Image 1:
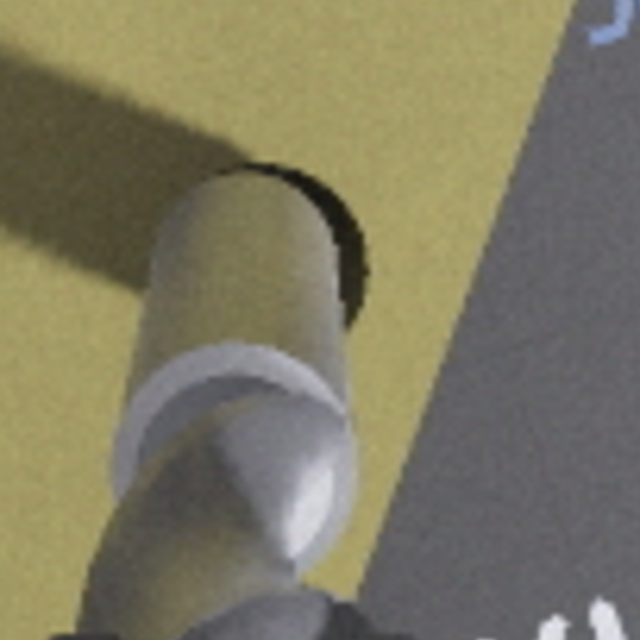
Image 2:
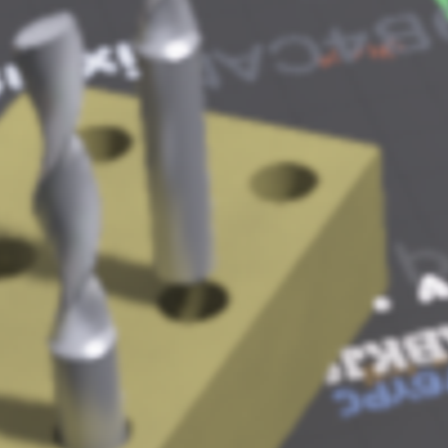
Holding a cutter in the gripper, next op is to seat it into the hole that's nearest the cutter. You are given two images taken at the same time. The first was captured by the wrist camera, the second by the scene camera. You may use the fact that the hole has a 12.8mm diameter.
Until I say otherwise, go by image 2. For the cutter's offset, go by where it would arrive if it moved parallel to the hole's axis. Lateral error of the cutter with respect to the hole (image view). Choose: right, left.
Left
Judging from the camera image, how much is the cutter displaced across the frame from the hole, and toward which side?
0.8 mm toward the left
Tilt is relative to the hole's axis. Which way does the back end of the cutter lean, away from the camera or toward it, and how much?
Away from the camera, 2 degrees.
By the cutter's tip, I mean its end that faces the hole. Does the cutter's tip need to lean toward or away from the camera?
It needs to lean away from the camera.
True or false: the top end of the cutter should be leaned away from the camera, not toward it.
False
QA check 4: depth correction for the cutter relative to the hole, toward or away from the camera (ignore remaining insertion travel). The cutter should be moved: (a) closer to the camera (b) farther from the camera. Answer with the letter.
a
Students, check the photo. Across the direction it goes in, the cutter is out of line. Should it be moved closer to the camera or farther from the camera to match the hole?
Closer
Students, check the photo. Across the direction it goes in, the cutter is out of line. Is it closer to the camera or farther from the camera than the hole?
Farther
